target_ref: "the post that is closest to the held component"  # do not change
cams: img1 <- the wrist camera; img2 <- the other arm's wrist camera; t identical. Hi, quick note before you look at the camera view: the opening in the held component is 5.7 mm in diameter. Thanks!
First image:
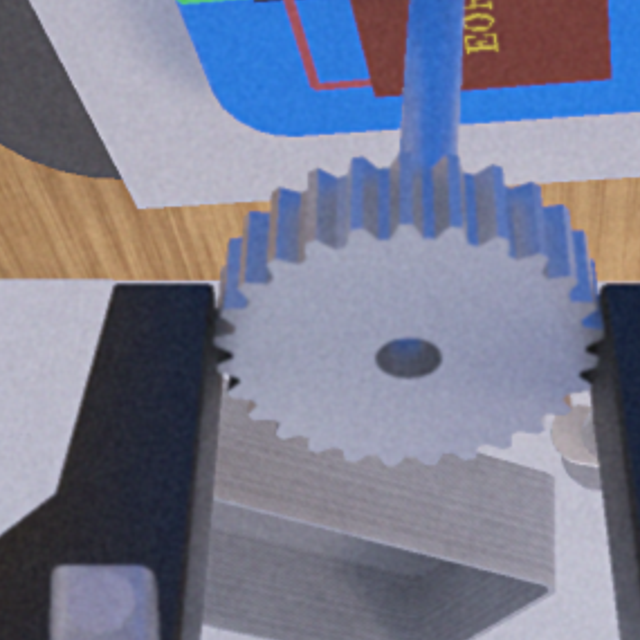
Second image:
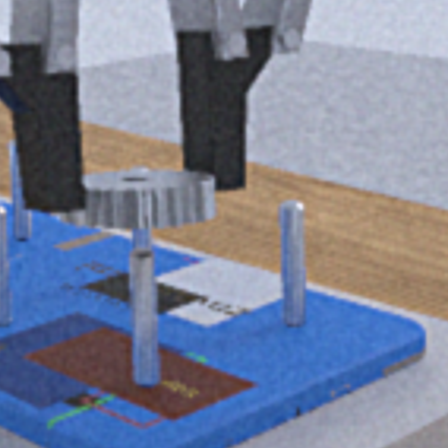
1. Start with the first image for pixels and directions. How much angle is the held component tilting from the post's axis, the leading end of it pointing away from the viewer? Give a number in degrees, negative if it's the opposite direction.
7

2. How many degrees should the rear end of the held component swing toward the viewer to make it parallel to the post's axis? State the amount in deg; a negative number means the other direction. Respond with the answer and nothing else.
-7
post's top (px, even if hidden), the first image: [425, 212]
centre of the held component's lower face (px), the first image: [407, 288]
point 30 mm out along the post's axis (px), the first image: [409, 518]
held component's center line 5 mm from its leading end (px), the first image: [408, 332]
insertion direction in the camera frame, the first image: [0.06, -0.85, 0.52]
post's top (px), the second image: [141, 250]
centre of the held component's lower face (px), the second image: [137, 216]
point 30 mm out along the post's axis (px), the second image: [135, 110]
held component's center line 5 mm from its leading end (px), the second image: [135, 192]
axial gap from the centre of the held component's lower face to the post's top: 8 mm
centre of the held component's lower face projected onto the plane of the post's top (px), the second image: [138, 252]
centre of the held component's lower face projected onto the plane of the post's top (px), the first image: [411, 217]

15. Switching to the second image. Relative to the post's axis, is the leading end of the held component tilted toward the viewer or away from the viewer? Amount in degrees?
toward, 7°
